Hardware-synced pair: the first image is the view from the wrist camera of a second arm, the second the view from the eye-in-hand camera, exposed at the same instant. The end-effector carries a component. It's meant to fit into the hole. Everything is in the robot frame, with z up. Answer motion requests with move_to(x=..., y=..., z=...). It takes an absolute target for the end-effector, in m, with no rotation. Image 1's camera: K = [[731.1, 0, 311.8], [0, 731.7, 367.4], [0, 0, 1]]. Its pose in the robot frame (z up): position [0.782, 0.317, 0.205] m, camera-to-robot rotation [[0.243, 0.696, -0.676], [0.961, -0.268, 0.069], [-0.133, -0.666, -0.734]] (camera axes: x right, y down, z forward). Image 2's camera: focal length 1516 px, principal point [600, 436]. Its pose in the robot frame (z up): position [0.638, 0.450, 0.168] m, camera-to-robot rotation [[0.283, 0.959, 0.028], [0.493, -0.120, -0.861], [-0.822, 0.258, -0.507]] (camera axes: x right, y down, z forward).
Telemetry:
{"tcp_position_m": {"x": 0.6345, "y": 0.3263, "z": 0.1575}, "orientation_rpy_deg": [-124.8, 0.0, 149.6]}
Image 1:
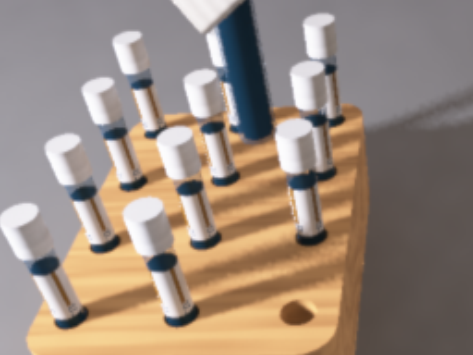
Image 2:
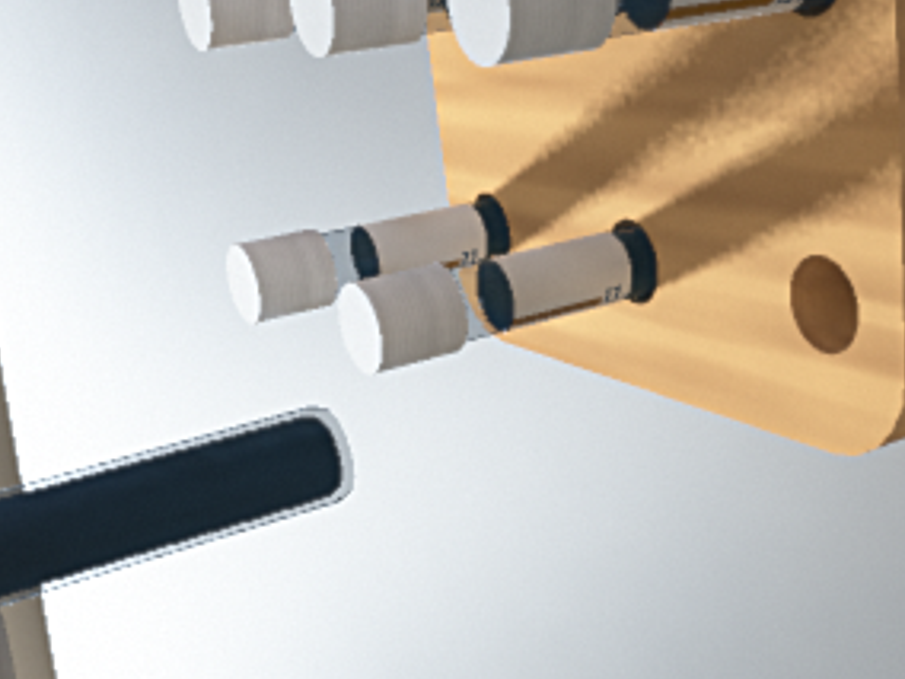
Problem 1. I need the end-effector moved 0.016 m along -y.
move_to(x=0.6345, y=0.3103, z=0.1575)

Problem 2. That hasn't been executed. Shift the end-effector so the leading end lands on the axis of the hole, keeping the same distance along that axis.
move_to(x=0.6340, y=0.3270, z=0.1575)
